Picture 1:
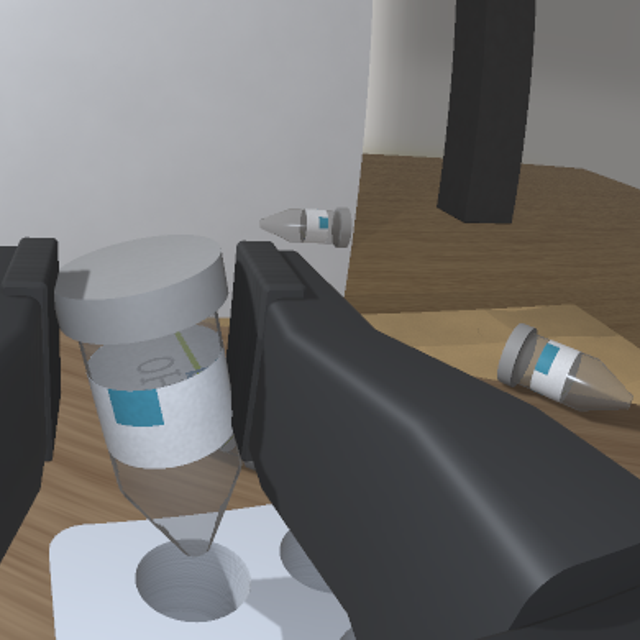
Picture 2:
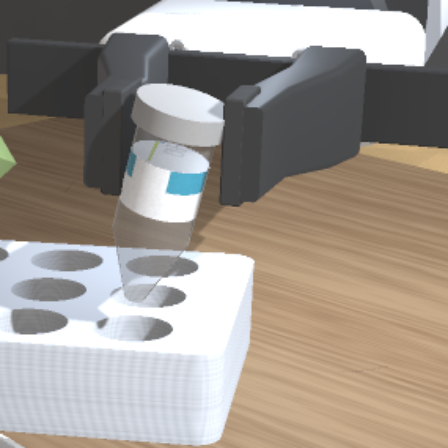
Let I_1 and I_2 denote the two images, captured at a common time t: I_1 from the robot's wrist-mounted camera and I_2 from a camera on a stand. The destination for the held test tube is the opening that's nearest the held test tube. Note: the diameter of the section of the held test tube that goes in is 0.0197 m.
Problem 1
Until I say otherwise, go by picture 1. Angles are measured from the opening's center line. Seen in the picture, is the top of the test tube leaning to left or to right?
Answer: left
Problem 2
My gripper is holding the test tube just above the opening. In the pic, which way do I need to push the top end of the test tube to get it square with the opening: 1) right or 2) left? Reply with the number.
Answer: 1
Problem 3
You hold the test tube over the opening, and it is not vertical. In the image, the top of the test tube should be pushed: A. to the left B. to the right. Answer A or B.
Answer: B
